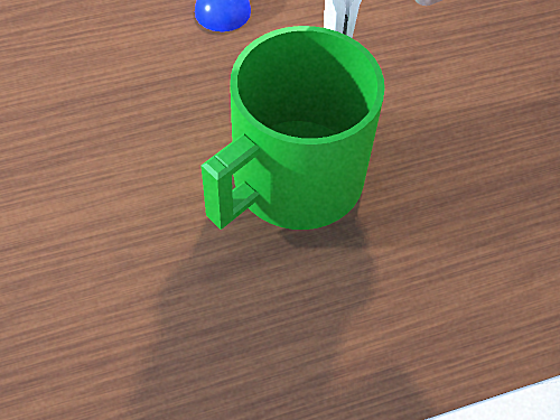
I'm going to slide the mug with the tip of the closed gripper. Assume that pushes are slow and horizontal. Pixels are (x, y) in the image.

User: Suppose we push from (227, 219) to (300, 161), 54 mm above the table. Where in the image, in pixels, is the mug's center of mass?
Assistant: (294, 143)

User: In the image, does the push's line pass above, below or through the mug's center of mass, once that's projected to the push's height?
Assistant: Below it

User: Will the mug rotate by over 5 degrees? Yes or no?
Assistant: Yes
